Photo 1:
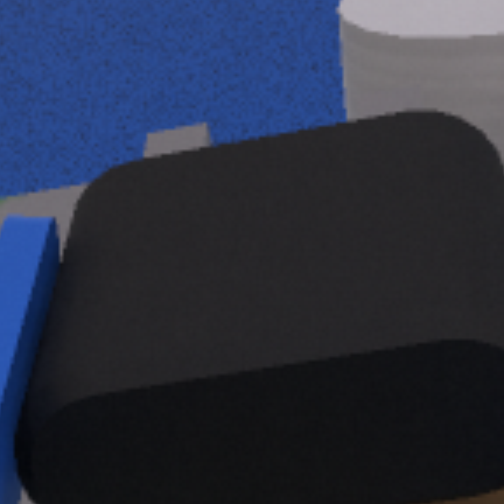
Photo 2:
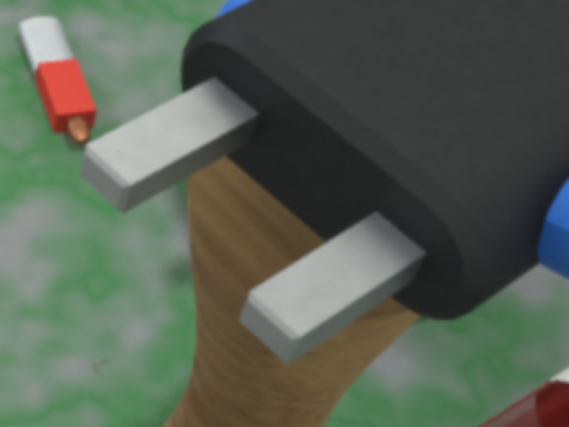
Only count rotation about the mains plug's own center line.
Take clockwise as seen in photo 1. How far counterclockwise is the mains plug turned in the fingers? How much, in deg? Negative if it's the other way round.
13
